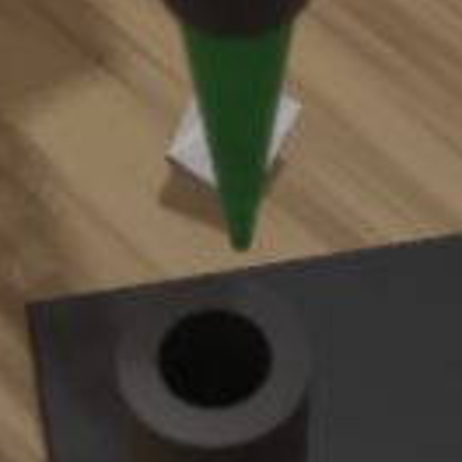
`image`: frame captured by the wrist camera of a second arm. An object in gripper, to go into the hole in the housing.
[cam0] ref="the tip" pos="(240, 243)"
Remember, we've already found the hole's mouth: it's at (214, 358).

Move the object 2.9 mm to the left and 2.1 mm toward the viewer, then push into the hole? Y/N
Yes. It's already straight, so go ahead.
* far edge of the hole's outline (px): (213, 308)
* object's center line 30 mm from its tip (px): (237, 33)
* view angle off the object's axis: 33.2°
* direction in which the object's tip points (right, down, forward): [-0.02, 0.49, 0.87]
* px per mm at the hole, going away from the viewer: 8.6
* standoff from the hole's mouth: 18.0 mm
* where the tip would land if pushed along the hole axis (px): (242, 339)
